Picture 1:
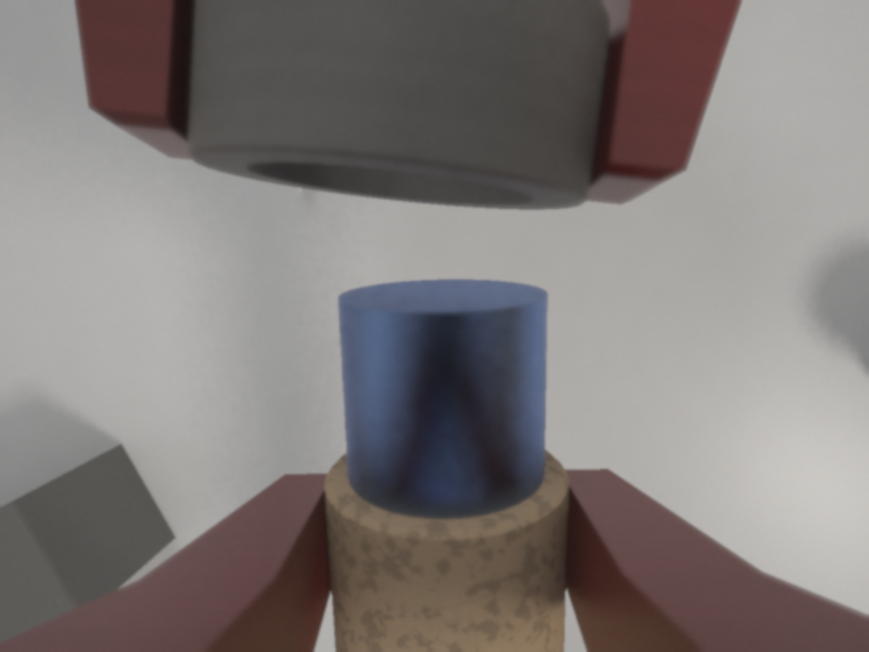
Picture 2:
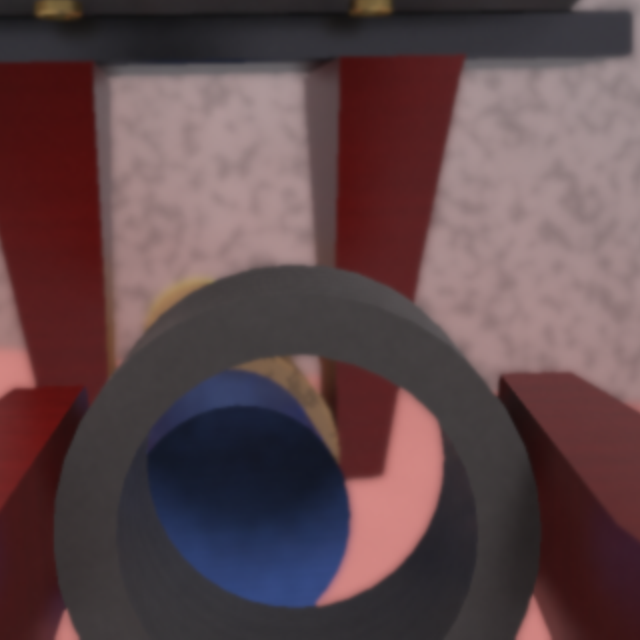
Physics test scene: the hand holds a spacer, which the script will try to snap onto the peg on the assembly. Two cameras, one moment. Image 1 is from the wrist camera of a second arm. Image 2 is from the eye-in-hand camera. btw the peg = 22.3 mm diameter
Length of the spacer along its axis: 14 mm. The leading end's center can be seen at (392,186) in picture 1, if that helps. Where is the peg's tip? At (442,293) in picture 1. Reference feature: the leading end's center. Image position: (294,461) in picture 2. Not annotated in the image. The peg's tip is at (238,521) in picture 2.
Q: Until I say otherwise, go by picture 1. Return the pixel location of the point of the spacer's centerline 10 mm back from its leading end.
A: (403,71)
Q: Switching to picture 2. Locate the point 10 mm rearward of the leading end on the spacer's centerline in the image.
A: (296,511)
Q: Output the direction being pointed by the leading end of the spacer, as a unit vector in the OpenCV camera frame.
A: [0.00, -0.03, 1.00]
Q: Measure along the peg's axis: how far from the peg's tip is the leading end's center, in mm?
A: 11.1 mm
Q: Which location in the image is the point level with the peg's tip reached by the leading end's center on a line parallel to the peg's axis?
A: (279,429)
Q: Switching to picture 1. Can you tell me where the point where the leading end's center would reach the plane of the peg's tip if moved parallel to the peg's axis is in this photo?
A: (397,308)
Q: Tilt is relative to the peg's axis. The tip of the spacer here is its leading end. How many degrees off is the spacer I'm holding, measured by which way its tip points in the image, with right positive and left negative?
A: -7°
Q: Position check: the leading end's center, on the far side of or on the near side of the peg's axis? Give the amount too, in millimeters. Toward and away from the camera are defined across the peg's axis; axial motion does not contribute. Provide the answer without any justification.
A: near side, 8.3 mm
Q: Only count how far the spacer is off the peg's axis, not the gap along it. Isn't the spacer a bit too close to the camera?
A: Yes
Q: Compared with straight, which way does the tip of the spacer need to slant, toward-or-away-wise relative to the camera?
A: Away from the camera
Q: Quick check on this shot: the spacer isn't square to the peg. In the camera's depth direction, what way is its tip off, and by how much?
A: Toward the camera, 5°
